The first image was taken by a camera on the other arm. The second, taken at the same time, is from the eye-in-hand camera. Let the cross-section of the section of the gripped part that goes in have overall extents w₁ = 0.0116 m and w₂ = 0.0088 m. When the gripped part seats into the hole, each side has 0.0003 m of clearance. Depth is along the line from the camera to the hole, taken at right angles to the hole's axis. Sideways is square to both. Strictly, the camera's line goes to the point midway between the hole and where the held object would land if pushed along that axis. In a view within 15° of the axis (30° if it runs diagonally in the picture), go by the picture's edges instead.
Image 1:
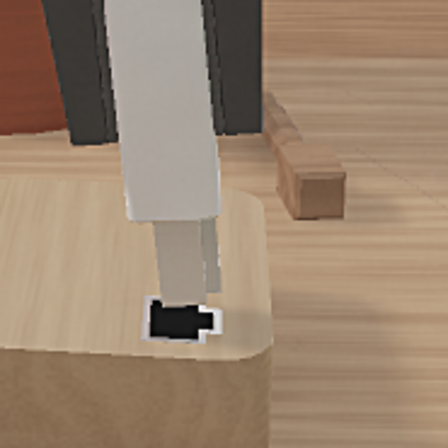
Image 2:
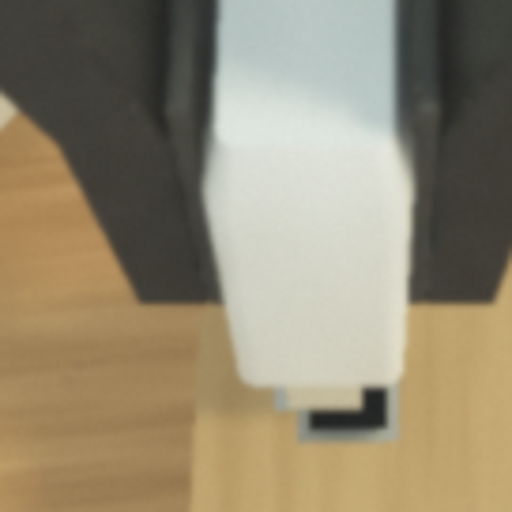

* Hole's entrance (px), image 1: (174, 319)
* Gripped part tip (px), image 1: (184, 287)
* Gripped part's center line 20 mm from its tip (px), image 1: (171, 164)
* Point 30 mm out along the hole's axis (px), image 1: (178, 132)
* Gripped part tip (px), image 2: (325, 349)
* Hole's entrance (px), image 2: (349, 368)
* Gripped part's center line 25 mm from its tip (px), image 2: (318, 233)
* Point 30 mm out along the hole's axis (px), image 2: (300, 242)
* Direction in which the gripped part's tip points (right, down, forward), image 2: [0.00, 0.37, 0.93]
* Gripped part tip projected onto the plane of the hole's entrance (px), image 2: (333, 368)
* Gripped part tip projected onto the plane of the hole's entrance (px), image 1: (184, 319)
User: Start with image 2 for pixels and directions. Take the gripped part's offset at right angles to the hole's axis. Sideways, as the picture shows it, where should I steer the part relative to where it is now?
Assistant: Further right
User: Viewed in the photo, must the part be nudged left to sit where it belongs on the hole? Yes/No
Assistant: No
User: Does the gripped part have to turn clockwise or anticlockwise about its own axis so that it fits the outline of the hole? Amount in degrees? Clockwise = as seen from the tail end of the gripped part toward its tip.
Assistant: 1° clockwise
